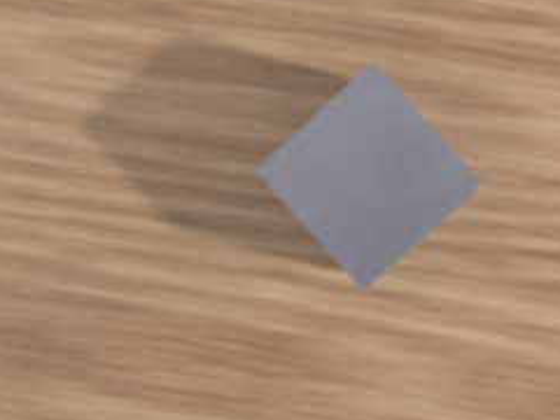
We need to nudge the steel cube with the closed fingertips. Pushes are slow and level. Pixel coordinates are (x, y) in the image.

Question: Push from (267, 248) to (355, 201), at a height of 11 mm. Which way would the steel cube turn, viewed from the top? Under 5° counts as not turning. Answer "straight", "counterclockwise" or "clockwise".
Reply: straight

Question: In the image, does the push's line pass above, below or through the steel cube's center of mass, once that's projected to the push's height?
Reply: Through it
